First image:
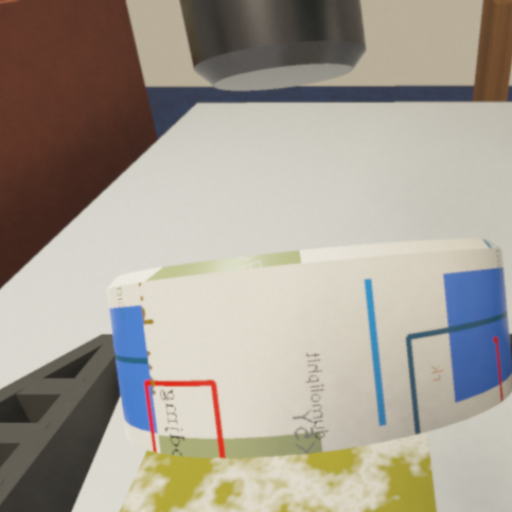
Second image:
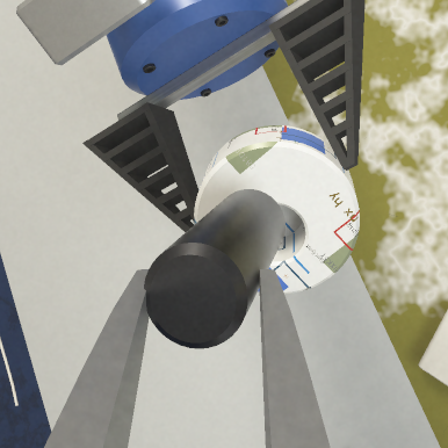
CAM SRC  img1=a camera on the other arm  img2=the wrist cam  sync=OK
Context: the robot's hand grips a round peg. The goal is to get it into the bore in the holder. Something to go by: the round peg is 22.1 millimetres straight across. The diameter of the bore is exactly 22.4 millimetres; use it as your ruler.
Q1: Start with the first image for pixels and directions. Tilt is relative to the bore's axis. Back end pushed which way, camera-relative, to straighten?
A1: Away from the camera.

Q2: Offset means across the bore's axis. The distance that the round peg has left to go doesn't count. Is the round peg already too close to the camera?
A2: Yes

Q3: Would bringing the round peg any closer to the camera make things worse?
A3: Yes

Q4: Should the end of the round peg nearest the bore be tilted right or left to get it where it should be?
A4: left

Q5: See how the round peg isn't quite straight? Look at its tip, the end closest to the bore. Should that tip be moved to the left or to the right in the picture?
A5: Left

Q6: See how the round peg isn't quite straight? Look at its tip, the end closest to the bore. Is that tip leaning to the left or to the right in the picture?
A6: Right

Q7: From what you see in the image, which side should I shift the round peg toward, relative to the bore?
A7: The right

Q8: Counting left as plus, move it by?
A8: -4.1 mm

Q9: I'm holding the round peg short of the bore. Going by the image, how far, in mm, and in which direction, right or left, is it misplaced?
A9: 4.1 mm, left
